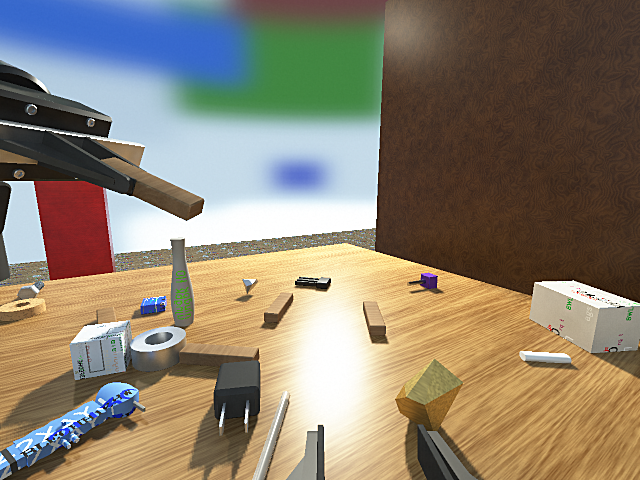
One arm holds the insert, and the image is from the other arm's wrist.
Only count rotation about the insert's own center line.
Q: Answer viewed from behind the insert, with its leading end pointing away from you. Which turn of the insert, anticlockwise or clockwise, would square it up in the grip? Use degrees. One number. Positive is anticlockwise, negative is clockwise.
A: 14

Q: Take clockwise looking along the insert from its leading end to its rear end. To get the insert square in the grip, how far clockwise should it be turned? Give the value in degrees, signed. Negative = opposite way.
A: 14

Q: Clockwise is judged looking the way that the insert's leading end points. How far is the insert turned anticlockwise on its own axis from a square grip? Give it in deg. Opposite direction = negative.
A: -14

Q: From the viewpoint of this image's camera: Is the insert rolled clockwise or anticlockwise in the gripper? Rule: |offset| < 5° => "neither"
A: anticlockwise
